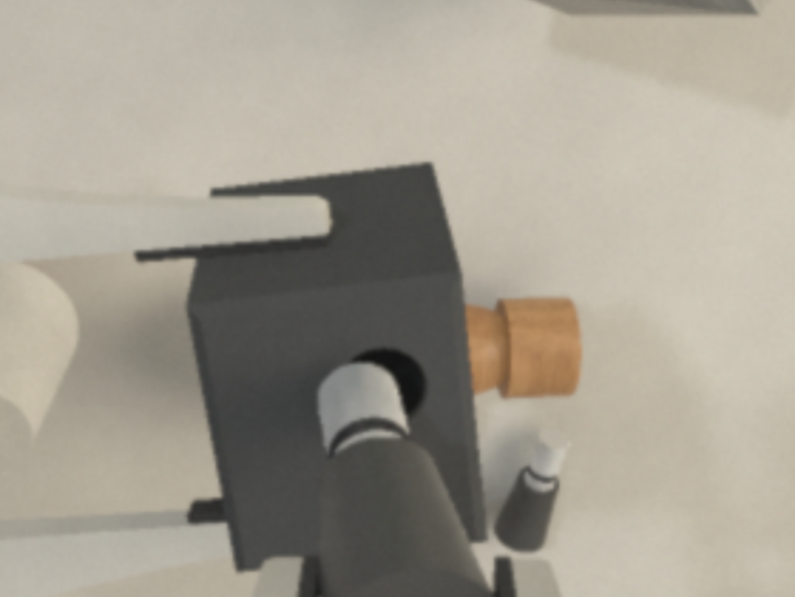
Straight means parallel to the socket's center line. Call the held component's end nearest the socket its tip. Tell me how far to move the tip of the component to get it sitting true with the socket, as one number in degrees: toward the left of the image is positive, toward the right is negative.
-5°
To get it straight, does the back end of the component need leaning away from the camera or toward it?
Toward the camera
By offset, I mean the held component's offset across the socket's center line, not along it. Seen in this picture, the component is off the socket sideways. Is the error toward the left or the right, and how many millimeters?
Toward the left, 3 mm
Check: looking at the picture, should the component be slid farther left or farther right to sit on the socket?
Farther right
